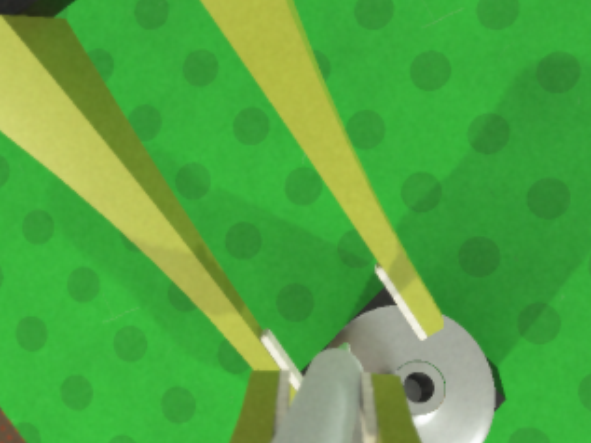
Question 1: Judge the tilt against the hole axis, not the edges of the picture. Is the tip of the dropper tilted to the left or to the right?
The tip is tilted to the right.

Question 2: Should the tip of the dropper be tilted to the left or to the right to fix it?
The tip should be tilted to the left.

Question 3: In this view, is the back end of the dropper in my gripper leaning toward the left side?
Yes

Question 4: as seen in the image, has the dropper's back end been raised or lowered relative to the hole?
it's been lowered.

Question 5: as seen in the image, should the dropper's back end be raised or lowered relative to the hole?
it should be raised.

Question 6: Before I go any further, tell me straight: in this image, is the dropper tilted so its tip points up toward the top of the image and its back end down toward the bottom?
Yes

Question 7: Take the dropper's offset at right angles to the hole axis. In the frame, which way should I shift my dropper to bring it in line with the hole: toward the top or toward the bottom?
bottom

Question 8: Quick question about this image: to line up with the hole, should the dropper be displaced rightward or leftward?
It should be displaced rightward.

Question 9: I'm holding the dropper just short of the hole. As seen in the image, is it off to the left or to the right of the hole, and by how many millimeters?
To the left, 23 mm
